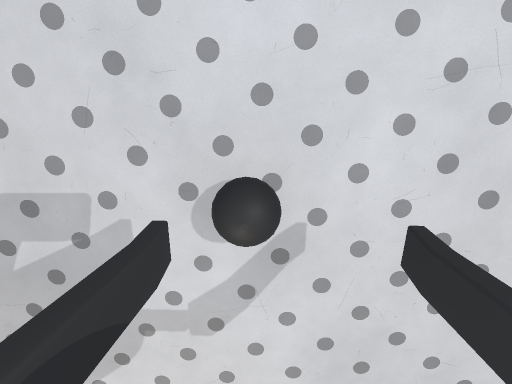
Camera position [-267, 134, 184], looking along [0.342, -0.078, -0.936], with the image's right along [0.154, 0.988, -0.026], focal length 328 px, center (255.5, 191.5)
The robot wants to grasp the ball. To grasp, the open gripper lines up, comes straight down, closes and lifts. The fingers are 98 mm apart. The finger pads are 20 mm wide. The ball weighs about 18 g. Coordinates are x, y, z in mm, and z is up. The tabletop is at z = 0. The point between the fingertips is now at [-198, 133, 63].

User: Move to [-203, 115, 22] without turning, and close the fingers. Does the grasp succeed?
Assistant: Yes
